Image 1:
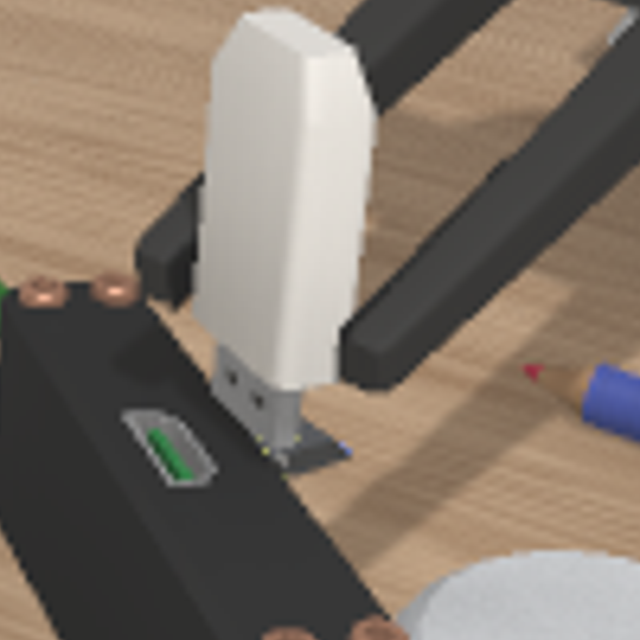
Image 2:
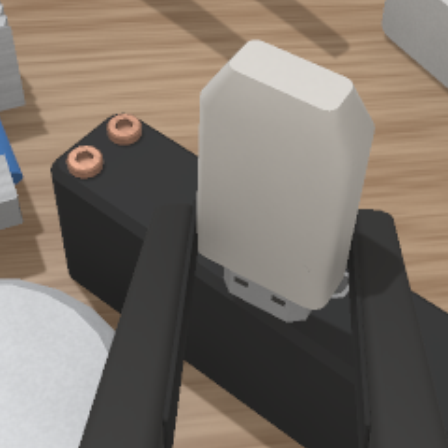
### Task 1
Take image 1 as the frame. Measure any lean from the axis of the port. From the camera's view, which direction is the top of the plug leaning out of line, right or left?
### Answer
Left
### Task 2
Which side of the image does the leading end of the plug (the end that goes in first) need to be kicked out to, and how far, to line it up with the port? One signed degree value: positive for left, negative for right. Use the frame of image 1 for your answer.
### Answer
1.8°
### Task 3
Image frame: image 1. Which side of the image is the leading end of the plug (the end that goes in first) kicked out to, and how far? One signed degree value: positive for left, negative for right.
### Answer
-1.8°
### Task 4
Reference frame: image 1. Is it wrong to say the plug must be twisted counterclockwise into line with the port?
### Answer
Yes
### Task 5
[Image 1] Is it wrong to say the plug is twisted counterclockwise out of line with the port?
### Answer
No
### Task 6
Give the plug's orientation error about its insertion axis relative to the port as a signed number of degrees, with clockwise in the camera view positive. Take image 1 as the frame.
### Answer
-7.6°
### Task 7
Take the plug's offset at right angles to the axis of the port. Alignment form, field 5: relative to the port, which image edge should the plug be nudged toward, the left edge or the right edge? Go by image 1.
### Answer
Left edge
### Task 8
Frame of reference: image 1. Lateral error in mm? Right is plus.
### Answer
9.0 mm
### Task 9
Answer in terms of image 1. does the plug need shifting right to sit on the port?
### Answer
no
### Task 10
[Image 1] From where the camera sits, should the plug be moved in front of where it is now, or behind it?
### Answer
in front
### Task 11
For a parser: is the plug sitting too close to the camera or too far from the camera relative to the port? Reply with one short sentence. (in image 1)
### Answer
It is too far from the camera.
